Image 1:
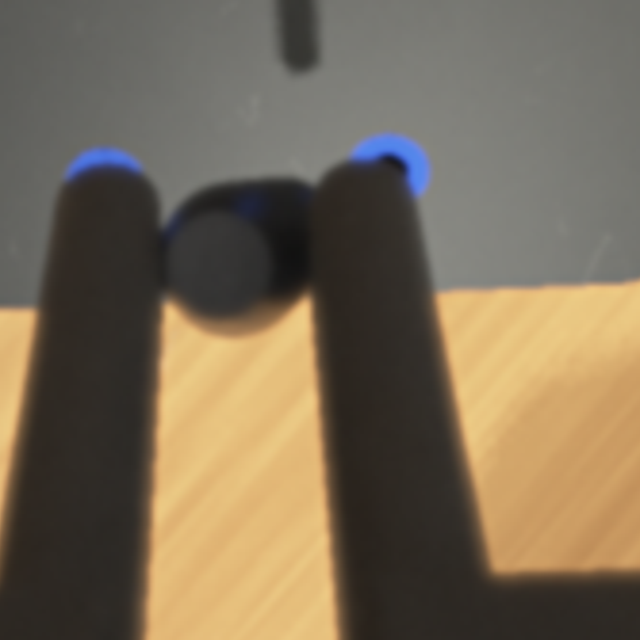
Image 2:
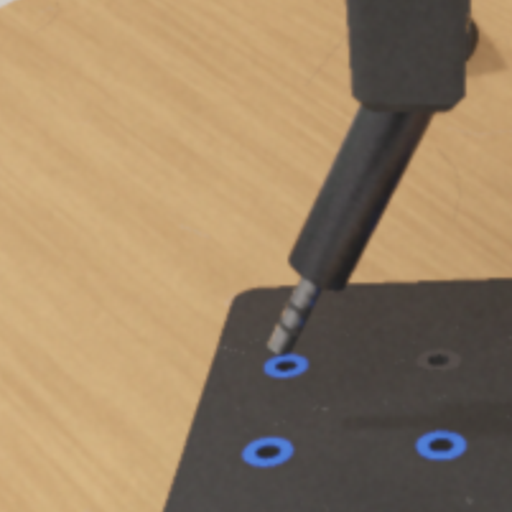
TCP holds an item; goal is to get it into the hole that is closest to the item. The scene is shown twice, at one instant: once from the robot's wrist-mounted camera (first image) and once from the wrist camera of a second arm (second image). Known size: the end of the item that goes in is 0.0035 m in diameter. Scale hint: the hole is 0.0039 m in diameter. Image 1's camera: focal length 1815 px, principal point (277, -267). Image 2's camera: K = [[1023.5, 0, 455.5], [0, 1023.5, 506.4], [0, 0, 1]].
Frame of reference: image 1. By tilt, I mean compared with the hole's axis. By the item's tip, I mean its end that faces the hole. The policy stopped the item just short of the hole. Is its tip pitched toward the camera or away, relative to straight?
Its tip is pitched away from the camera.
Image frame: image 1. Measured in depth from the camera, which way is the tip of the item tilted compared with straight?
Away from the camera
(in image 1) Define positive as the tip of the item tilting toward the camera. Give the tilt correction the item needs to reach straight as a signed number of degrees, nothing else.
30
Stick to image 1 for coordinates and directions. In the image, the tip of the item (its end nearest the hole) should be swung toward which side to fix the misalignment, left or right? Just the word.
left
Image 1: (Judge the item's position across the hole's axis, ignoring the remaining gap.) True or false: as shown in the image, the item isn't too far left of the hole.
False
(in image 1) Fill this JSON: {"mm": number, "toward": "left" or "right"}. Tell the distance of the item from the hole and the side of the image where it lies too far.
{"mm": 8, "toward": "left"}
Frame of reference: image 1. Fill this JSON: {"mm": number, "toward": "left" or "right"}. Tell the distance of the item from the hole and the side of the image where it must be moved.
{"mm": 8, "toward": "right"}
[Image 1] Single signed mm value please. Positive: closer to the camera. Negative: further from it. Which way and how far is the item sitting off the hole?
2
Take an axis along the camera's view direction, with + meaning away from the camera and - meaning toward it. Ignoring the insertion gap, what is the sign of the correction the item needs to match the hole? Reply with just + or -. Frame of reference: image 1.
+
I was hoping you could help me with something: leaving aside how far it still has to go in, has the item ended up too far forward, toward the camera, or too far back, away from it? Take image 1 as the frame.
forward
